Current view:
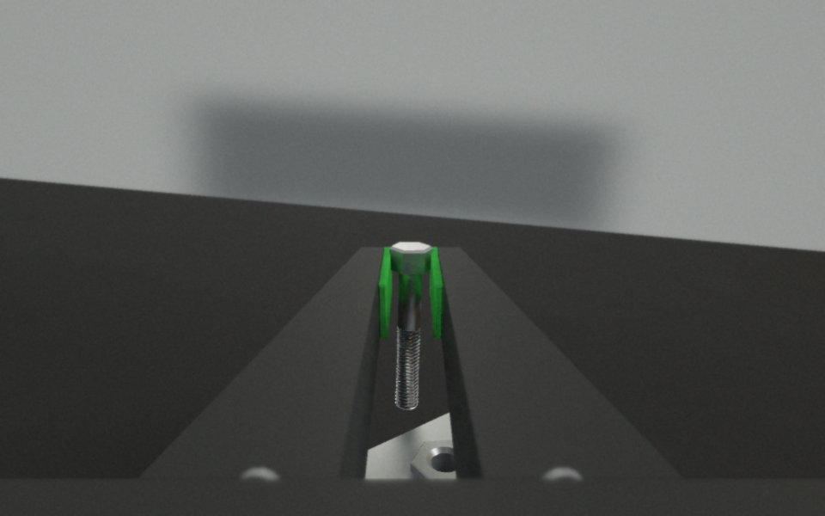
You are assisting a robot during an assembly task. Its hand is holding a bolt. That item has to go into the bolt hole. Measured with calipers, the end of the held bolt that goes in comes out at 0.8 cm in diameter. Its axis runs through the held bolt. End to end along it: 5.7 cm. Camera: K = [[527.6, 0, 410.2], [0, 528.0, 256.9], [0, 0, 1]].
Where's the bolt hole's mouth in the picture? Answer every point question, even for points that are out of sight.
[445, 459]
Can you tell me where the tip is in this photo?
[406, 404]
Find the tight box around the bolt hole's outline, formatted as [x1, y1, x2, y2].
[430, 449, 459, 469]
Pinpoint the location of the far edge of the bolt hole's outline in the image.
[444, 449]
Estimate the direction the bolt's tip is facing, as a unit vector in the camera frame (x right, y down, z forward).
[-0.03, 0.97, 0.25]
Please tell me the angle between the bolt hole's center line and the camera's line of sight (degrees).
51°
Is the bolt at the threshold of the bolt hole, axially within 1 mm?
Yes
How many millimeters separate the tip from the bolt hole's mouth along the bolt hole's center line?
0.4 mm
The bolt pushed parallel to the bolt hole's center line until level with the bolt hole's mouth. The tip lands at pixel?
[406, 405]
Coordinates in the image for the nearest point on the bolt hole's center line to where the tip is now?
[445, 458]
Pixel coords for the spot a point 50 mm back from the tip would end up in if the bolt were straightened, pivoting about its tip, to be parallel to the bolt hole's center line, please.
[406, 271]
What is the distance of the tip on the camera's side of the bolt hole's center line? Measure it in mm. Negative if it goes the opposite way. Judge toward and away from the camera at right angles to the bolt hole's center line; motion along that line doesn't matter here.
-27.3
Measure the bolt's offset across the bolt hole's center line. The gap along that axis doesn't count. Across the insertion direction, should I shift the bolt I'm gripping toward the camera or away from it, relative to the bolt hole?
I should shift it toward the camera.
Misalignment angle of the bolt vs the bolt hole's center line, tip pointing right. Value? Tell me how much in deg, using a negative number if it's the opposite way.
-1
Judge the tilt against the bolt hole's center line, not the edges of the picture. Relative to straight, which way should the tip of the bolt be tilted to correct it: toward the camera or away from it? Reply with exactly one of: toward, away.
away
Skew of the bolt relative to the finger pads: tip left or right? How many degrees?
Left, 2°
